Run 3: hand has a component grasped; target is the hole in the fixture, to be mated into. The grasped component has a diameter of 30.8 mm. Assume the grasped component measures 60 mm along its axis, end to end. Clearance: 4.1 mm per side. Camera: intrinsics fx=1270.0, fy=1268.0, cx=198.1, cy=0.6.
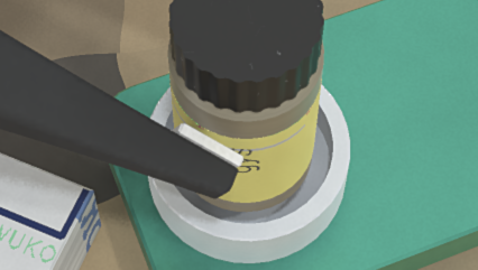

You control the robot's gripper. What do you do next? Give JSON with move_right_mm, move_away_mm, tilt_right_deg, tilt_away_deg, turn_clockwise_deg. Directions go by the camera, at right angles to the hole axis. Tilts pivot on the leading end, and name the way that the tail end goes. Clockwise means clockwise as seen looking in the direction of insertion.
{"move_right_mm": 0.7, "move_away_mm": 2.3, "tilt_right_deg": 0, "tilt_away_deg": 0, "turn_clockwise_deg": 0}
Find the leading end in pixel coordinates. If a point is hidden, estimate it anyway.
[244, 152]
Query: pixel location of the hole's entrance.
[247, 143]
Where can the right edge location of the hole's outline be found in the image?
[333, 145]
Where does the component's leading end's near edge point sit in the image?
[243, 207]
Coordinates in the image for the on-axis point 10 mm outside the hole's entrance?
[247, 123]
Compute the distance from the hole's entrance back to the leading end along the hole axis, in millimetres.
0.2 mm
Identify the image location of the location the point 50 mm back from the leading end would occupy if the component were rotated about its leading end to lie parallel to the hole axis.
[245, 40]
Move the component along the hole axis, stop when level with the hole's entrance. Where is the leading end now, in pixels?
[244, 152]
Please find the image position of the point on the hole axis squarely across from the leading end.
[247, 143]
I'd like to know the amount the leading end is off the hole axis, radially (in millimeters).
2.4 mm
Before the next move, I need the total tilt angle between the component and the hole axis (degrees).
0 degrees
